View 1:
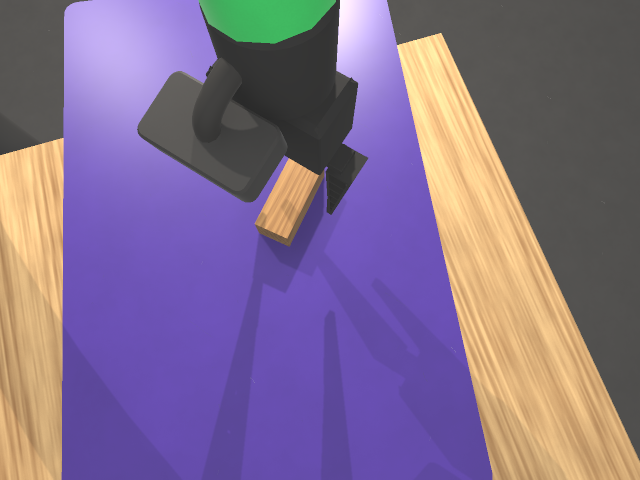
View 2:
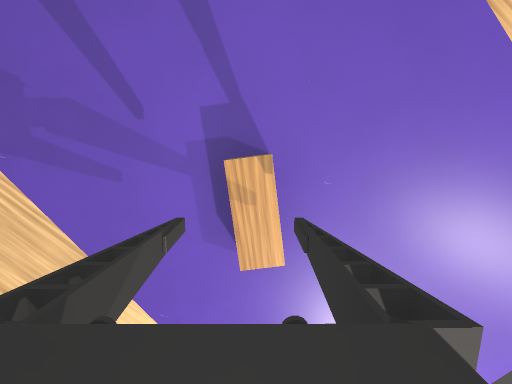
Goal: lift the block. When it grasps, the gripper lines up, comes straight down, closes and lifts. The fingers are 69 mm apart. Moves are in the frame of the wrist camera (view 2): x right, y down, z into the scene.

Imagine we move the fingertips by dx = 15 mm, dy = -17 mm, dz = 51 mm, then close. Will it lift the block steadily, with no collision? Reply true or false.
true
